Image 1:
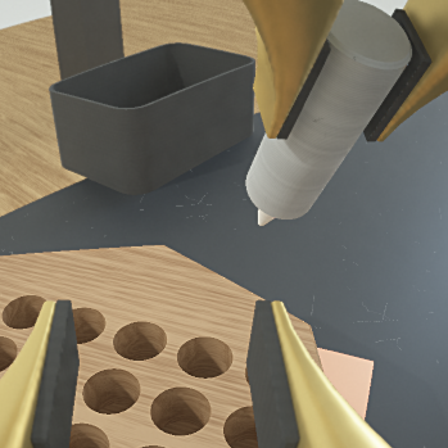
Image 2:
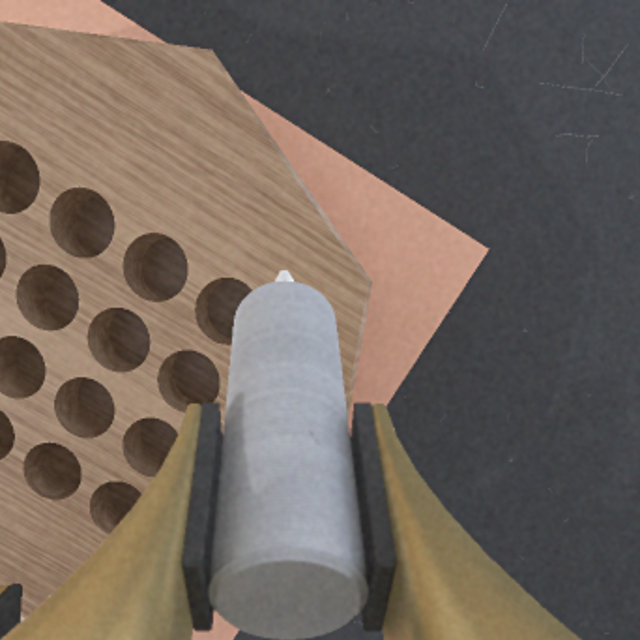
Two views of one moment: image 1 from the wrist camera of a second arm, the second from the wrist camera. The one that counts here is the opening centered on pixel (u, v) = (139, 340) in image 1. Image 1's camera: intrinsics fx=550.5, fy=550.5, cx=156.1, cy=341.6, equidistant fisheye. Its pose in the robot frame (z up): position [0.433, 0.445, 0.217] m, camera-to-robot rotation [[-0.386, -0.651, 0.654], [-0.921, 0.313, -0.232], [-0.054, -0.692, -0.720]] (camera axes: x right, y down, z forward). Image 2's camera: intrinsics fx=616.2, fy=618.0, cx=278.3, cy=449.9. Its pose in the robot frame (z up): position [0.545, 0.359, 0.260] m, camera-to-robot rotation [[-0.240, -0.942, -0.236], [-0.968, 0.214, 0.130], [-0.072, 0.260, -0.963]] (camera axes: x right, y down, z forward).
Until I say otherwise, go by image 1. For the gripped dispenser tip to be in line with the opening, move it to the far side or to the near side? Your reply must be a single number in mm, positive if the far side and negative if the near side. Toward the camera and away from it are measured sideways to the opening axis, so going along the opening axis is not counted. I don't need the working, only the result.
-6
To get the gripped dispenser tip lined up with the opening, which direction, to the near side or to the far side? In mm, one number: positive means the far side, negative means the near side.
-6
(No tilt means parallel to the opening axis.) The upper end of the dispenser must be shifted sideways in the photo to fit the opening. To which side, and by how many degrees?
Left, 9°
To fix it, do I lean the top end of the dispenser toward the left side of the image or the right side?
Left side
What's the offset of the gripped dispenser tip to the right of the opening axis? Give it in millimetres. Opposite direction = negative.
40
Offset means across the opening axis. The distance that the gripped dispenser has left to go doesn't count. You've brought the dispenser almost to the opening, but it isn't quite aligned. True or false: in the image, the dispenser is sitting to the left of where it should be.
False
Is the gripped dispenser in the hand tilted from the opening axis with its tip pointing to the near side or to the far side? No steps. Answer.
Far side
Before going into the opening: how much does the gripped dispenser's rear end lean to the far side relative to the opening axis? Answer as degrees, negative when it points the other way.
-28
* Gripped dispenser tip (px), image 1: (261, 222)
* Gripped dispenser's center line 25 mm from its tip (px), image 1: (285, 178)
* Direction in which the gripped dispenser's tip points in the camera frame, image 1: [-0.09, 0.27, 0.96]
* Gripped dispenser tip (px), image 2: (284, 274)
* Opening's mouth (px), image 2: (155, 267)
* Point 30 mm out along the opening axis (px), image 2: (122, 264)
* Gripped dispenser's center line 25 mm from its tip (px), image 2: (285, 342)
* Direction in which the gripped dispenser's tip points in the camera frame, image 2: [0.00, -0.70, 0.72]
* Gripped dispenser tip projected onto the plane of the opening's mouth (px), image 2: (294, 277)
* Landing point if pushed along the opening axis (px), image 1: (252, 328)
